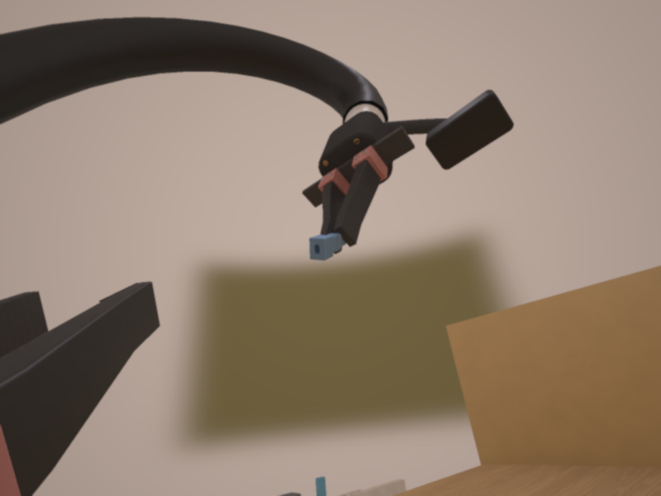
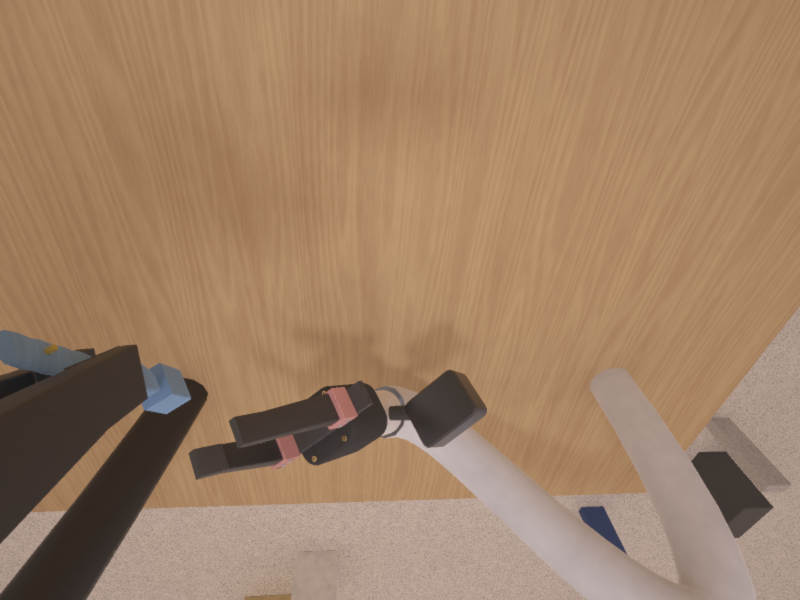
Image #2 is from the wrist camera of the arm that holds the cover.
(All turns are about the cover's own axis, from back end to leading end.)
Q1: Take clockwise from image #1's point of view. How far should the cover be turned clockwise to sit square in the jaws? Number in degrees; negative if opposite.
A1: -28
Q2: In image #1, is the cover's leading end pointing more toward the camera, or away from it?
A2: Toward
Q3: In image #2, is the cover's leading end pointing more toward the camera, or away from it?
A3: Away
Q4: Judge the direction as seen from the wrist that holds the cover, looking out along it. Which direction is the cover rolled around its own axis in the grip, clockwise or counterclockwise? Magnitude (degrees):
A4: 28° counterclockwise
